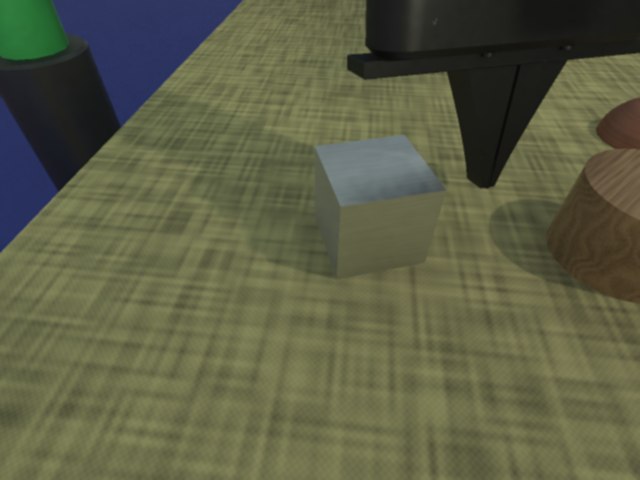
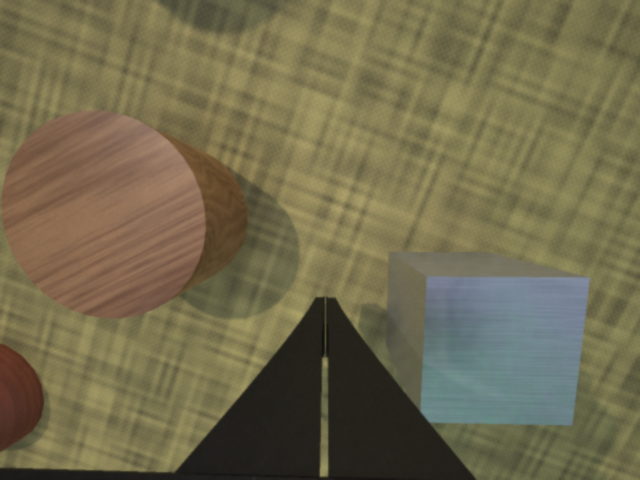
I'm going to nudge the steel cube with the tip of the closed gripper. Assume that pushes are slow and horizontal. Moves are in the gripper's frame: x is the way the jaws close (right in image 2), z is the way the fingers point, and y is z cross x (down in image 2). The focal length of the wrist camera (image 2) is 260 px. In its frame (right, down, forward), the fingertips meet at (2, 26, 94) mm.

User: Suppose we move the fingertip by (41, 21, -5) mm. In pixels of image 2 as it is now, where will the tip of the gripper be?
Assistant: (436, 370)

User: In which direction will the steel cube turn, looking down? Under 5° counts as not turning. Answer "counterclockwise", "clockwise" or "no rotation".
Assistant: counterclockwise

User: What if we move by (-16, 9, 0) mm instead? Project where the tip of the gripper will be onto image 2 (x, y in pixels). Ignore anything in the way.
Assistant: (281, 330)

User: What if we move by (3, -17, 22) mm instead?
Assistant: (332, 246)

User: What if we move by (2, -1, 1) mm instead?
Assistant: (329, 308)
